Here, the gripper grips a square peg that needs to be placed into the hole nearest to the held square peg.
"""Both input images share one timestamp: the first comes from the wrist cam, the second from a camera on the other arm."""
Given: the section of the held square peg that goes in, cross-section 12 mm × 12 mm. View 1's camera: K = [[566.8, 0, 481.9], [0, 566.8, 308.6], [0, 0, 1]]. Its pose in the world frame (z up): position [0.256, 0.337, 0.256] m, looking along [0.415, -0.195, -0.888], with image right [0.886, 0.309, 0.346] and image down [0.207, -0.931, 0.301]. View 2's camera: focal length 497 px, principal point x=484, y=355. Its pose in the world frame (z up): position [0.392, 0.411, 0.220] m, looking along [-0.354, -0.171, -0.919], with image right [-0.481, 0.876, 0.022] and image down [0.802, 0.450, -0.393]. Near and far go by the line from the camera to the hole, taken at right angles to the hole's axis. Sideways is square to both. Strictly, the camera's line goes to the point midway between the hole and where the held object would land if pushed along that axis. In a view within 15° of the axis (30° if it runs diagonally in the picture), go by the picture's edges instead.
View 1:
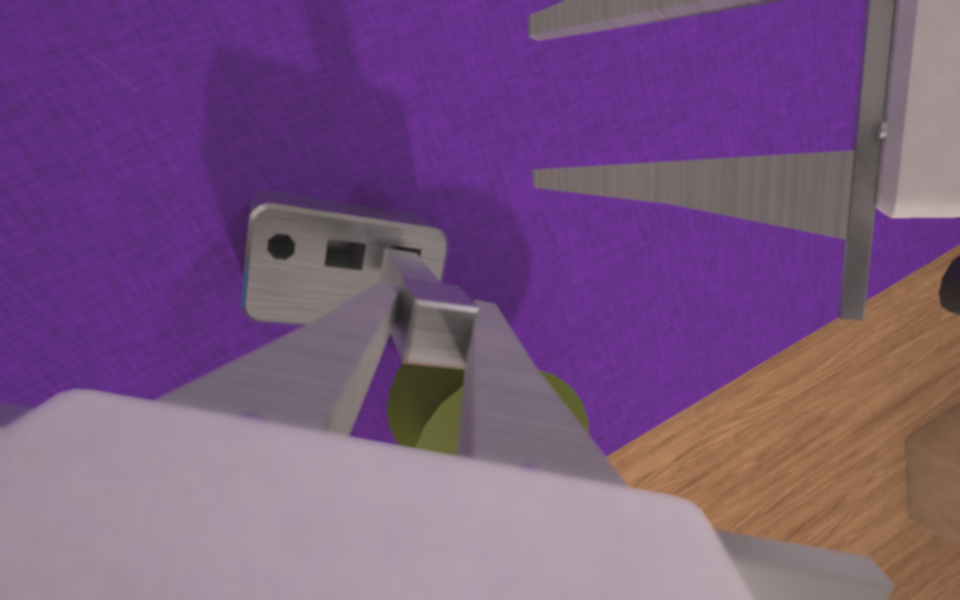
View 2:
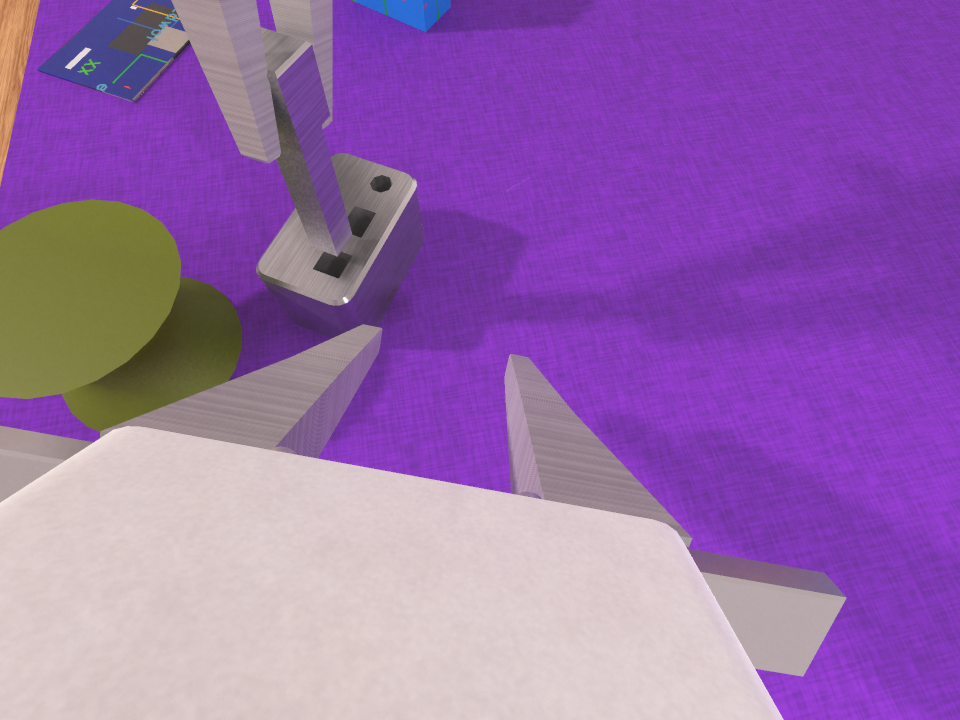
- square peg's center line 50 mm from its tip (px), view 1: x=421, y=304
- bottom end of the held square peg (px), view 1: x=398, y=266
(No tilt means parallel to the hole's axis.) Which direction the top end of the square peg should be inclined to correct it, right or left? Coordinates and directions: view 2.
It should be inclined to the left.
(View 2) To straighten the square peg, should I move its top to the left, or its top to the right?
Top to the left
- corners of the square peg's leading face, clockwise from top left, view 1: x=385, y=248, x=416, y=253, x=410, y=283, x=379, y=279
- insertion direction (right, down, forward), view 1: [-0.35, -0.30, 0.89]
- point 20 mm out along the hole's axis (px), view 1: x=416, y=274
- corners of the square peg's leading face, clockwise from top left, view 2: x=326, y=225, x=352, y=235, x=337, y=256, x=311, y=246
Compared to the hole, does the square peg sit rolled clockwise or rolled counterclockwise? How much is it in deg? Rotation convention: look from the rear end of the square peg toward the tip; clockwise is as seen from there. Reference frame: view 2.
clockwise, 1.0°
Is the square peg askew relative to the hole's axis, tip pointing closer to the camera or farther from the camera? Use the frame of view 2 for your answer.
closer
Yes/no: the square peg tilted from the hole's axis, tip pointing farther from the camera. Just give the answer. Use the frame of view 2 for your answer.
no
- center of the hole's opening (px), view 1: x=404, y=262
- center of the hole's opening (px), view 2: x=332, y=262
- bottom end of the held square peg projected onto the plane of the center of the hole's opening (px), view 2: x=337, y=254
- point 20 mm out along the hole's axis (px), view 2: x=319, y=232
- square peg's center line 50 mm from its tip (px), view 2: x=296, y=136
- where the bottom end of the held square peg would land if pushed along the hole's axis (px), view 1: x=393, y=260
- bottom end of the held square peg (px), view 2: x=332, y=240
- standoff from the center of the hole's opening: 9.2 mm
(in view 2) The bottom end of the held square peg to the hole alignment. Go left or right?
left
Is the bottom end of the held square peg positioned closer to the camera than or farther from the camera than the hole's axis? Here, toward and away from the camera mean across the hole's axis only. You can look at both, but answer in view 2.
farther
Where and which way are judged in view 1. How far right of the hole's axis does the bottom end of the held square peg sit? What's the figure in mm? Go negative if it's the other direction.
-4.4
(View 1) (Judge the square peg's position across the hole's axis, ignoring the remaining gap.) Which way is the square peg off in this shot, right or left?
It's off to the left.
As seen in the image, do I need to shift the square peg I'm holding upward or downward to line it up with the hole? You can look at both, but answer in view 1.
downward
